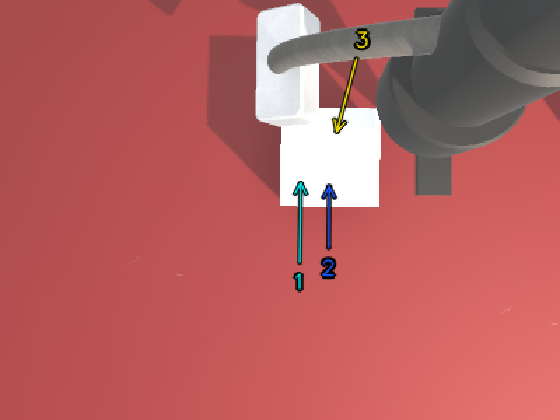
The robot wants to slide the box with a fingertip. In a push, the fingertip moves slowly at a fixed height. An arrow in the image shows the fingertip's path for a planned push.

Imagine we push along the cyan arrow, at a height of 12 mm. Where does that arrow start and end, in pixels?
From (299, 262) to (300, 182)

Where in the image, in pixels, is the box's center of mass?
(329, 160)

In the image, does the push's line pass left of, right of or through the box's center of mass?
Left of it

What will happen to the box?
It slides, and turns clockwise by about 20° (seen from above).
